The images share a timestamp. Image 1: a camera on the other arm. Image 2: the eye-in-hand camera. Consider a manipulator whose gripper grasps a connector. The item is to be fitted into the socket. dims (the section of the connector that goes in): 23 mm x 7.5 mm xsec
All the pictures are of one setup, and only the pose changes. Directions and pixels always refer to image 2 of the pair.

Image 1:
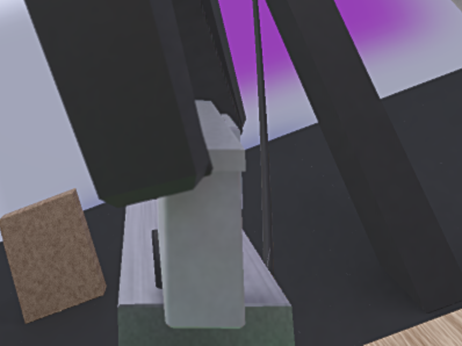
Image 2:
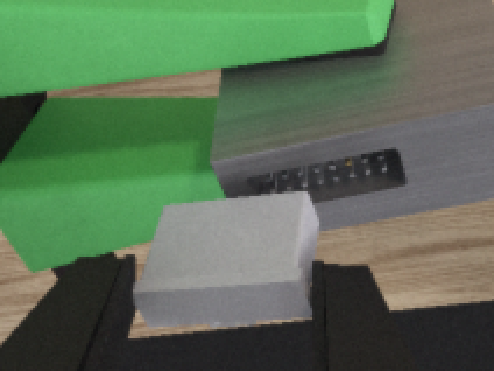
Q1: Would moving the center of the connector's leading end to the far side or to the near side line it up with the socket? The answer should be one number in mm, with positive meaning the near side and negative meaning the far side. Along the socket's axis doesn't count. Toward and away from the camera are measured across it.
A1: 4
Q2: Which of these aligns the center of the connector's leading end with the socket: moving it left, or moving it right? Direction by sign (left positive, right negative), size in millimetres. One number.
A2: -13
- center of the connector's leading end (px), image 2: (240, 213)
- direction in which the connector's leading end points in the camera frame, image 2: [0.12, -0.61, 0.78]
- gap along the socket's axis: 3 mm

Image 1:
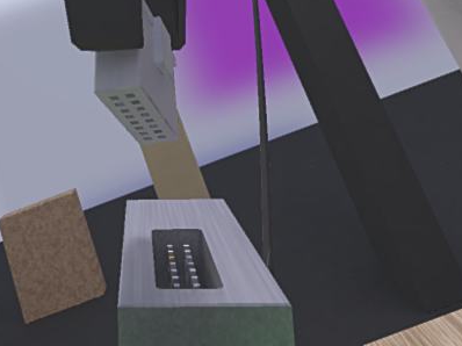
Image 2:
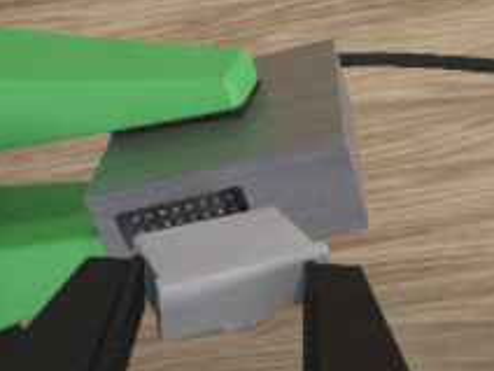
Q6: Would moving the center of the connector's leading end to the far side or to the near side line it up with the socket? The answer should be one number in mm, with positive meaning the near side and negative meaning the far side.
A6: -8
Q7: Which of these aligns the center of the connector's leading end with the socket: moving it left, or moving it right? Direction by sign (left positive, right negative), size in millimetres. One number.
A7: 5
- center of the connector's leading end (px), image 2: (207, 241)
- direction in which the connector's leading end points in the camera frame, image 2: [-0.43, -0.23, 0.87]
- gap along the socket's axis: 17 mm

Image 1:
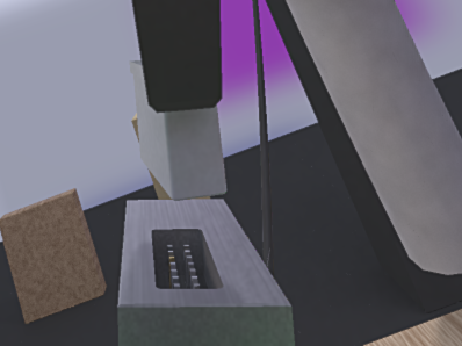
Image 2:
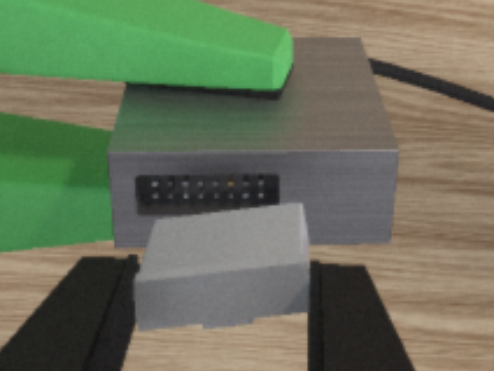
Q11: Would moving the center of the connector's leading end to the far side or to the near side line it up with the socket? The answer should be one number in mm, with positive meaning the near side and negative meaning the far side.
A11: 0
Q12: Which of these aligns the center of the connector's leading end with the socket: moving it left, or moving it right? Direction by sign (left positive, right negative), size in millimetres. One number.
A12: 4
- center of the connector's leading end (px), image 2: (231, 230)
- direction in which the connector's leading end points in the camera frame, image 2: [0.02, -0.35, 0.94]
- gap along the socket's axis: 9 mm

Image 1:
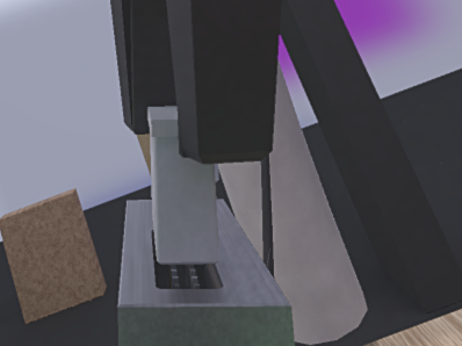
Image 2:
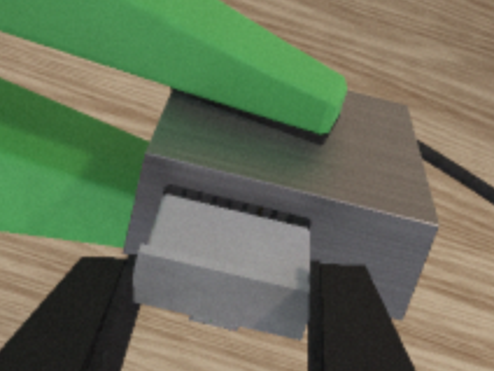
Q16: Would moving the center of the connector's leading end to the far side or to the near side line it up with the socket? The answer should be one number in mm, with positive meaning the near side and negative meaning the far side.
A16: 0
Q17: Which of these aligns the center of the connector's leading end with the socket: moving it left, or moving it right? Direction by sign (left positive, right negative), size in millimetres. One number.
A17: 0
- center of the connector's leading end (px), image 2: (232, 230)
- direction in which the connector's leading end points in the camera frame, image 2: [0.02, -0.35, 0.94]
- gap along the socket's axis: 2 mm
